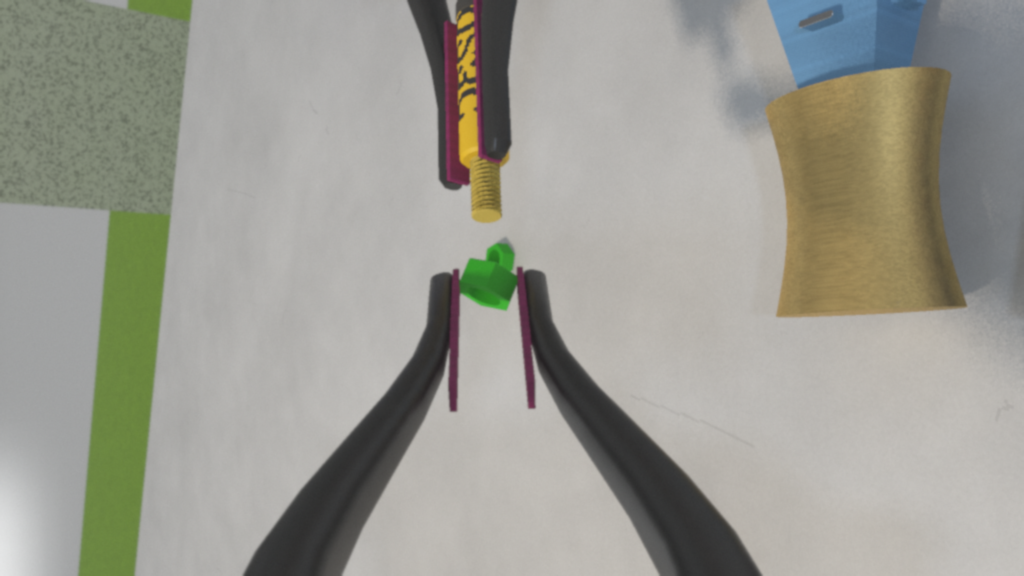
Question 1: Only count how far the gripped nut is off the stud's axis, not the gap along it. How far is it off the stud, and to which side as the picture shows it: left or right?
0.9 mm to the right

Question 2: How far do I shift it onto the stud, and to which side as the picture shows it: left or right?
0.9 mm to the left

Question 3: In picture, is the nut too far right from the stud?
Yes

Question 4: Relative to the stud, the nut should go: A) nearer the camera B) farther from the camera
B

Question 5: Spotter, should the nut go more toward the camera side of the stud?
No

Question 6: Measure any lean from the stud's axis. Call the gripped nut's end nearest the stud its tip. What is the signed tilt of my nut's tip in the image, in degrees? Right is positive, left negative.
23°
